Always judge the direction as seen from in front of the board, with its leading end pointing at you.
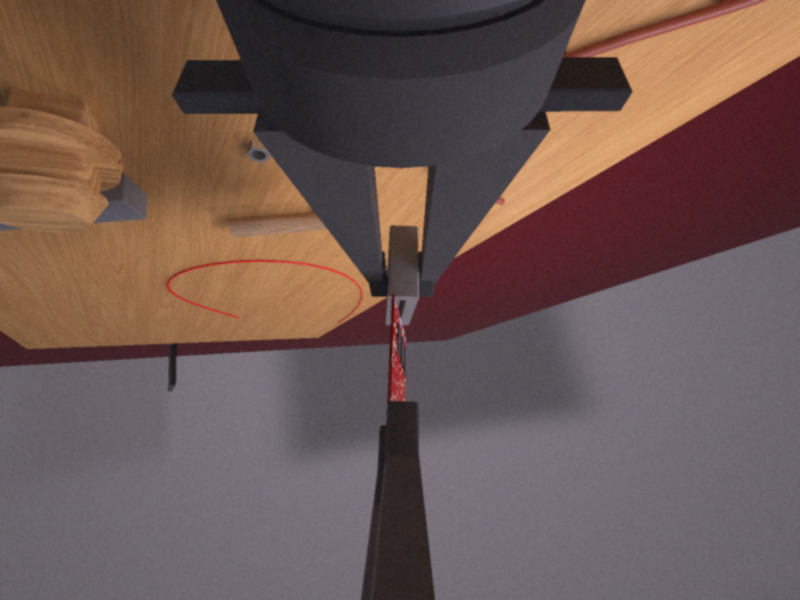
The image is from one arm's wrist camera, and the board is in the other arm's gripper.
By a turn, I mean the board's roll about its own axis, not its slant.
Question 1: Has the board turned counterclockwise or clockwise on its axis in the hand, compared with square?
clockwise
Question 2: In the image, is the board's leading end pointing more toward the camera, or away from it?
away
